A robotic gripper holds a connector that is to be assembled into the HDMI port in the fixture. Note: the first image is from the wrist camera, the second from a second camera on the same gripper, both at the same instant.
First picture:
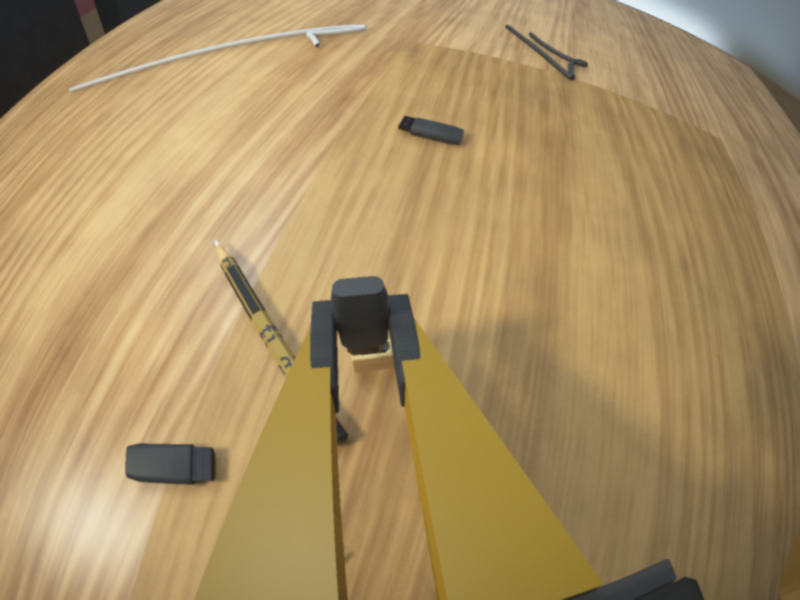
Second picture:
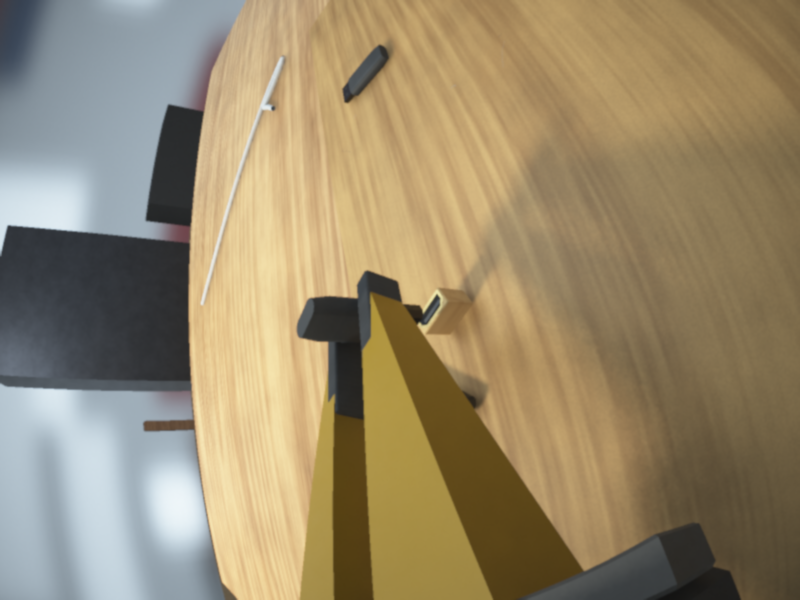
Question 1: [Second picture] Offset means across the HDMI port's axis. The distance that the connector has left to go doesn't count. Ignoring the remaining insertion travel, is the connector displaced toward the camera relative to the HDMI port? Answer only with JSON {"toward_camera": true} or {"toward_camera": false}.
{"toward_camera": true}

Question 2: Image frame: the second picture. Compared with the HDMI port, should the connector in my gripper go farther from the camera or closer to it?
It should go farther from the camera.

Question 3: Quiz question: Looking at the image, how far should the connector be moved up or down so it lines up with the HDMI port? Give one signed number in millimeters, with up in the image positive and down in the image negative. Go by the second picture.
+4.7 mm

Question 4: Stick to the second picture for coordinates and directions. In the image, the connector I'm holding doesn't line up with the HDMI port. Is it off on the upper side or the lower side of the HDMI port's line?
lower

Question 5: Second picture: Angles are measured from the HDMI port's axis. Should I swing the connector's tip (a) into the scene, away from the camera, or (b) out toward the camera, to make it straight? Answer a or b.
a

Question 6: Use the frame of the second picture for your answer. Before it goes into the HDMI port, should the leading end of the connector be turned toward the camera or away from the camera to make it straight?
away

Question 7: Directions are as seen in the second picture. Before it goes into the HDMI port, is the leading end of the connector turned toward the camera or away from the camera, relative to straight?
toward
